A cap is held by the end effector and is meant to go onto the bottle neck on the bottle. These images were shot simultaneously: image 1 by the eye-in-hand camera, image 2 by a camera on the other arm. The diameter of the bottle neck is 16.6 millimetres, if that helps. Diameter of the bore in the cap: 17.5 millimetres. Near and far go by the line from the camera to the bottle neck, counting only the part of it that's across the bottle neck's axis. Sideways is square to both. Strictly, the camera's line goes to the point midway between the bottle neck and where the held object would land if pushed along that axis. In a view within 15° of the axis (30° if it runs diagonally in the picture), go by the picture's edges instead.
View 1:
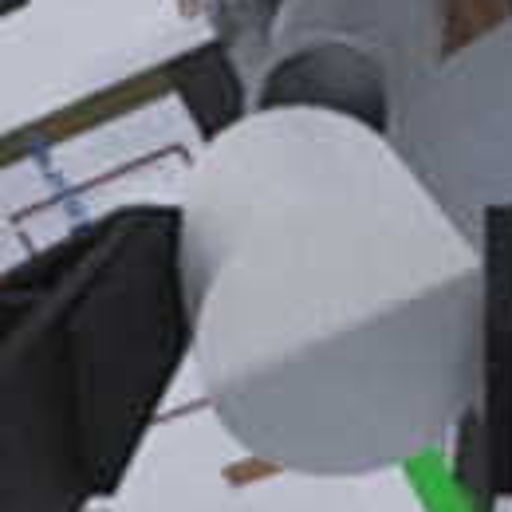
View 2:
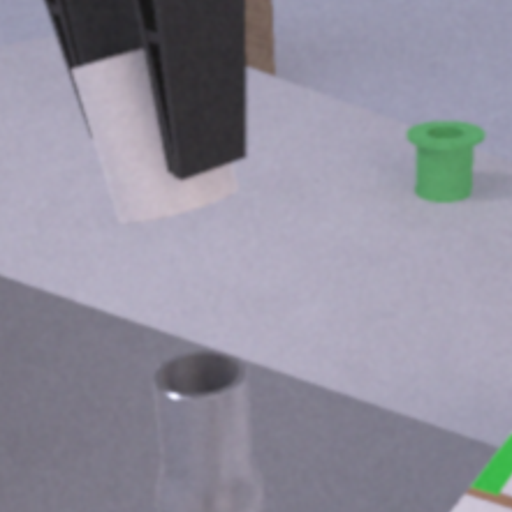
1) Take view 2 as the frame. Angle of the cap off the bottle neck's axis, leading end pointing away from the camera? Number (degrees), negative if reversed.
-14
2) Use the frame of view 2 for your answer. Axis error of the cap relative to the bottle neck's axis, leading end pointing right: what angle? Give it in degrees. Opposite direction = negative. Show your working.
Leading end at (179, 205)
20 mm back along its center line: (143, 83)
If it were straight, that would be at (168, 83)
The difference has a component of 25.8 px left
At about 6.48 px/mm, that's 25.8 / 6.48 = 4.0 mm
Its back end leans asin(4.0 / 20) = 12° that way, so its leading end points right
So: 12
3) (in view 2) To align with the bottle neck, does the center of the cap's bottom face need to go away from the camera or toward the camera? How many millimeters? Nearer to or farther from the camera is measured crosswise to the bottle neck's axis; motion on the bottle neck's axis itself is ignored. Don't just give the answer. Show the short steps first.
View 2: leading end at (179, 205), bottle neck at (200, 373)
View 1: leading end at (296, 224), bottle neck at (323, 112)
Let g be the gap along the axis, d the offset away from view 2's camera, and s the offset to the right in view 2
s ≈ -1.1 mm
In view 2 it looks 27.3 mm out along the axis: 0.86 g + 0.51 d = 27.3
In view 1 it looks 2.0 mm across the axis (right is positive): 1.0 d - 0.02 s = 2.0
Solving: g = 30.6 mm, d = 2.0 mm
So: 2.0 mm toward
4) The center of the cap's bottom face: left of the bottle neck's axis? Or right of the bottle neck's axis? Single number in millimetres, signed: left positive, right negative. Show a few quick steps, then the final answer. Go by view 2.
Leading end at (179, 205), bottle neck at (200, 373)
Gap along the axis ≈ 30.5 mm
Pushed straight on, it lands at (193, 368)
Its miss has a component of 6.4 px left
Scale that way ≈ 5.76 px/mm
Offset = 6.4 / 5.76 = 1.1 mm
So: 1.1
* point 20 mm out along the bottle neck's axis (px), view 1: (290, 180)
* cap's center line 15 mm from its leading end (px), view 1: (325, 288)
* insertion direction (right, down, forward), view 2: [0.05, 0.87, 0.49]
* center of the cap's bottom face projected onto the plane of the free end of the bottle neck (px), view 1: (344, 111)
